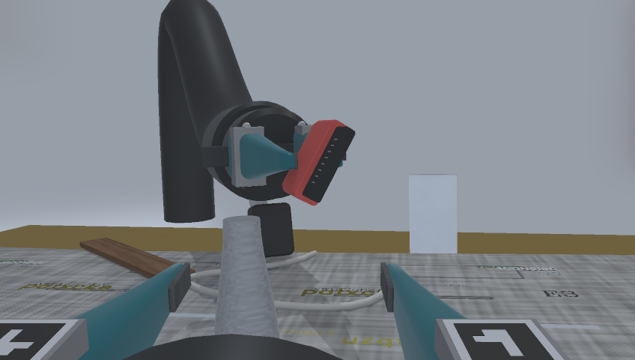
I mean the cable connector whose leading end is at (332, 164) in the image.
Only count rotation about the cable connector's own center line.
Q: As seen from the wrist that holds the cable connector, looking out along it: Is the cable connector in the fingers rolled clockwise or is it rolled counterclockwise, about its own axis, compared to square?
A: counterclockwise

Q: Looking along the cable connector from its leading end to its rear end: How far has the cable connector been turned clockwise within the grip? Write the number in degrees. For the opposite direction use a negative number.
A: +30.4

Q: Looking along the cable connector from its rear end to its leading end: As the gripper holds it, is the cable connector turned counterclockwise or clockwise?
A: counterclockwise

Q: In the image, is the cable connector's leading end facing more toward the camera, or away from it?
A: toward
